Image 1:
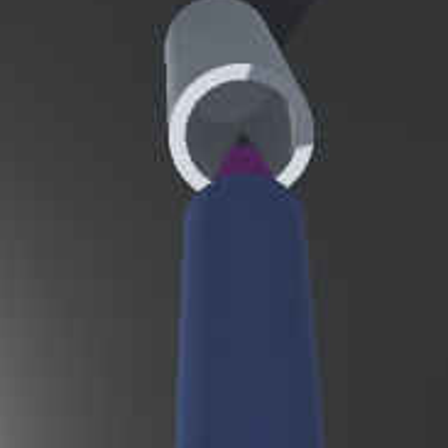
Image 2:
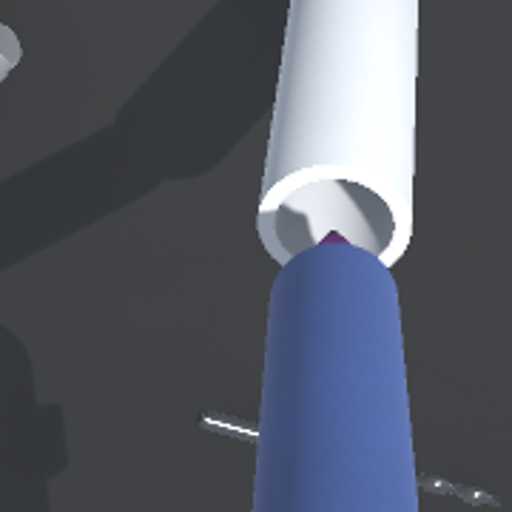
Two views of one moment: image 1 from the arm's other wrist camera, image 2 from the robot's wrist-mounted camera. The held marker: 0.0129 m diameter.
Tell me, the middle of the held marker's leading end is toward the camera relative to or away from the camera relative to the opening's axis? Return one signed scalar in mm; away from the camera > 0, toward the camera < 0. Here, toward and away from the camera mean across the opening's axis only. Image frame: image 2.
0.0
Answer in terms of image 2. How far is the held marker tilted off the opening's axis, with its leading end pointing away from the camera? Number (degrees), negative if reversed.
20
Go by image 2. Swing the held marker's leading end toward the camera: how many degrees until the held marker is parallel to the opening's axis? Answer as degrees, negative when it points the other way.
20
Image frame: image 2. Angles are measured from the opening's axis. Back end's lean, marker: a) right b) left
a
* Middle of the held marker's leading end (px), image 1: x=242, y=138
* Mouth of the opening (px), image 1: x=242, y=134
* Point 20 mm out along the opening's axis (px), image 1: x=253, y=178
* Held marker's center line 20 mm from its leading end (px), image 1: x=245, y=242
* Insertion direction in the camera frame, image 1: [-0.15, -0.20, 0.97]
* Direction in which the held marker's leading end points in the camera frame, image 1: [-0.09, -0.52, 0.85]
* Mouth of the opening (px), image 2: x=334, y=225
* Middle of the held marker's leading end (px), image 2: x=333, y=235
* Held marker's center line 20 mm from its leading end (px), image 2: x=334, y=318
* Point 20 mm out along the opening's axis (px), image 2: x=322, y=364
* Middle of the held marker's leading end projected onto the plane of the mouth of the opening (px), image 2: x=334, y=225
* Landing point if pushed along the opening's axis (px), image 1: x=242, y=134
